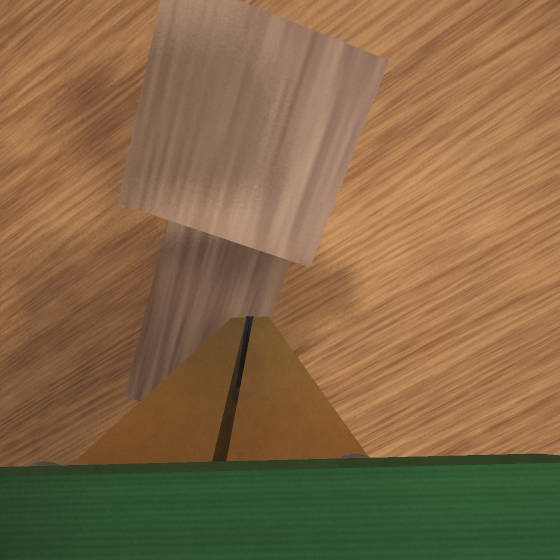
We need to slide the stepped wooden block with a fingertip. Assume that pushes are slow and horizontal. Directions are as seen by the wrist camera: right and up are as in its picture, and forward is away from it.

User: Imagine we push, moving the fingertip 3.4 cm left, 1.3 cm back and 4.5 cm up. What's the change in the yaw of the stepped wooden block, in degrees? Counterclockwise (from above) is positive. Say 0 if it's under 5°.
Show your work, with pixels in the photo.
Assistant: The push goes from (250, 324) to (110, 152).
In the photo, it goes mostly up.
The center of mass is at (239, 204). Projected to the push's height, it's at (226, 214).
The push's line passes left of the center of mass.
Pushing up, left of the center of mass, turns it clockwise.
Answer: -12

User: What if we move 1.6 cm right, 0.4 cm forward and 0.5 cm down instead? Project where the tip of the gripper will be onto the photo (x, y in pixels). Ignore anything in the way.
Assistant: (305, 338)
